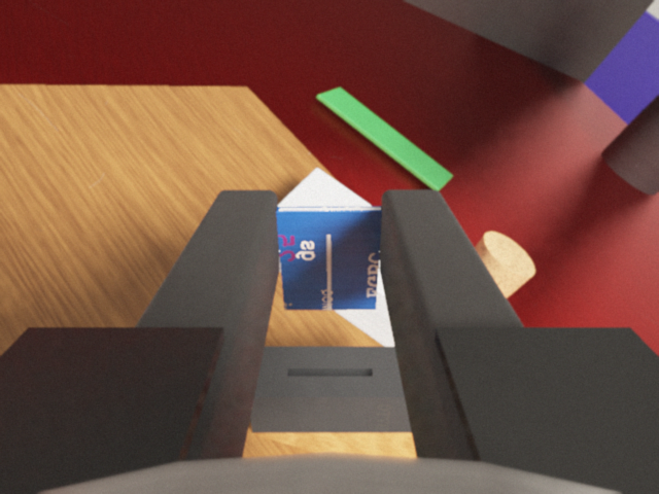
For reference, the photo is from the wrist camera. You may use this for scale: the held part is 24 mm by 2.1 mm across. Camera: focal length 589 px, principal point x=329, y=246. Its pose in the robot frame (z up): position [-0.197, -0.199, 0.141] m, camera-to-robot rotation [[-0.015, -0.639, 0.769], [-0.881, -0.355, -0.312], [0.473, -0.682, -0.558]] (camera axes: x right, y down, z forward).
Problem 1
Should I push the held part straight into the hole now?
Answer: Yes. It's lined up and straight, so push it straight in.

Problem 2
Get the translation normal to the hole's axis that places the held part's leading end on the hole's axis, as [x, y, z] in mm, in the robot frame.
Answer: [-0.1, 0.0, 0.0]

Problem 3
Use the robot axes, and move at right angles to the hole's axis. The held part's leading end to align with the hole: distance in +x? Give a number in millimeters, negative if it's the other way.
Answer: 0

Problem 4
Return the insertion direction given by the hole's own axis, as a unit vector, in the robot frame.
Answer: [-0.01, -0.47, -0.88]

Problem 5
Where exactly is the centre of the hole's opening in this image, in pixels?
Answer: x=330, y=372

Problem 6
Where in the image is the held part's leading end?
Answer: x=330, y=307

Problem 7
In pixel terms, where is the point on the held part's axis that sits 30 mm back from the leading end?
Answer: x=329, y=215

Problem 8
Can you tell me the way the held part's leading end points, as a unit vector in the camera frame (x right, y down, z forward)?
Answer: [0.01, 0.77, 0.64]

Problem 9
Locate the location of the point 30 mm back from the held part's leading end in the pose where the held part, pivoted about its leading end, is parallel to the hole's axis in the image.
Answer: x=330, y=215

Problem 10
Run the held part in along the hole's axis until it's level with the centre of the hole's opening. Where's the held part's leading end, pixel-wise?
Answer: x=330, y=372
